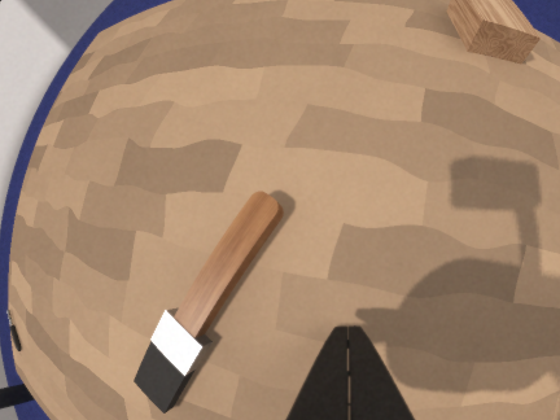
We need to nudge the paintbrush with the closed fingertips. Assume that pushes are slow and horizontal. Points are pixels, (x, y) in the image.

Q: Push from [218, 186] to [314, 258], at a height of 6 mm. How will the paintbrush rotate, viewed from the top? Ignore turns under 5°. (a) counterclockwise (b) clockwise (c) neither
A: b
